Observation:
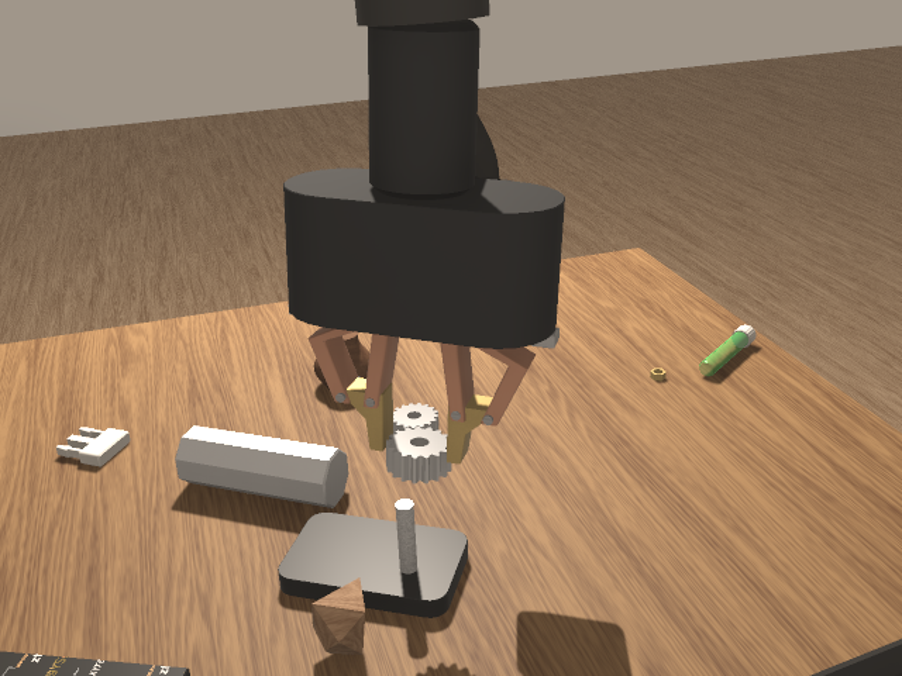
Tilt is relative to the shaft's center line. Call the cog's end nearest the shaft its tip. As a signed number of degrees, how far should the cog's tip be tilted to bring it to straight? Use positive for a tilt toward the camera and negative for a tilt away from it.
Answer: -4°

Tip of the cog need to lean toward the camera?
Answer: No

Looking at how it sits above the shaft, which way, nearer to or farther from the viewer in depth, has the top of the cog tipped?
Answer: Away from the viewer

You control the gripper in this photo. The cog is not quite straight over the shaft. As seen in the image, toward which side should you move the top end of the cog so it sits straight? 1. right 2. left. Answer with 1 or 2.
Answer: 2

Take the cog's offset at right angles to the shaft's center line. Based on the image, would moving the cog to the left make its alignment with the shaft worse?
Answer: No

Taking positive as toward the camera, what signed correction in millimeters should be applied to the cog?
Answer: -2.7 mm

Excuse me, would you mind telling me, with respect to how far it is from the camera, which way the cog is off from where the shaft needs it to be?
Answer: Too near the camera

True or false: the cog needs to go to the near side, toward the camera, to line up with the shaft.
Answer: False
